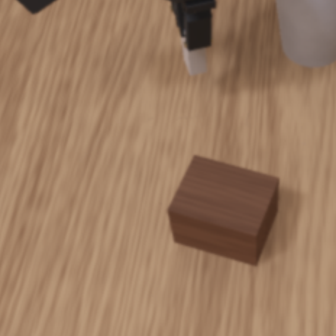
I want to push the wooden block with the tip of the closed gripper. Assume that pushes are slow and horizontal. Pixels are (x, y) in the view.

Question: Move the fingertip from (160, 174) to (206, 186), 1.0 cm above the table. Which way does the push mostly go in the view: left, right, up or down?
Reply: right

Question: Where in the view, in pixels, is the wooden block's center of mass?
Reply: (225, 210)

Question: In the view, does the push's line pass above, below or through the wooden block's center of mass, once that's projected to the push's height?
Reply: Above it

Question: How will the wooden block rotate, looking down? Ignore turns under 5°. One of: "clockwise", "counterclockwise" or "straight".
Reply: clockwise
